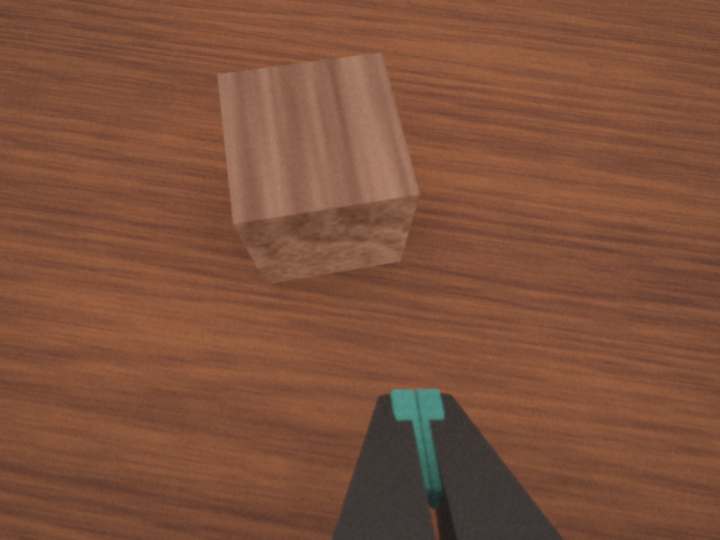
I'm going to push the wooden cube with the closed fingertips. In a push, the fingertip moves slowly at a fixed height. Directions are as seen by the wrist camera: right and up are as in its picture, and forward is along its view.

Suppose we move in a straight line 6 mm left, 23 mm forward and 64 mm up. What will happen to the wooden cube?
It slides, and turns counterclockwise by about 20° (seen from above).

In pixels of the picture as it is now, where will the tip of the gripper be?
[383, 164]

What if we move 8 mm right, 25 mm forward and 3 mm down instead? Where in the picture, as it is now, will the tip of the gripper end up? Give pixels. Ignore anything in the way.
[428, 384]

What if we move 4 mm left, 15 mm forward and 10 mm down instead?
[393, 419]
